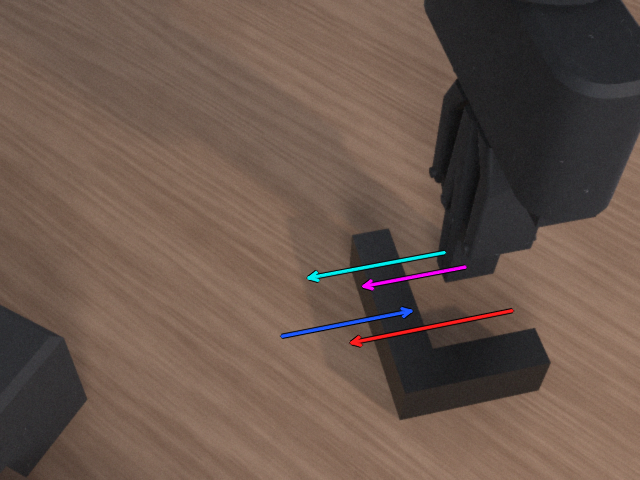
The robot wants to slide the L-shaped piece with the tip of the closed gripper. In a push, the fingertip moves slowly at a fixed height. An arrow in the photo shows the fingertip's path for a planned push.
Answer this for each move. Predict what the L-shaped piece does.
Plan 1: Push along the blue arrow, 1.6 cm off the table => It slides, and turns clockwise by about 15° (seen from above).
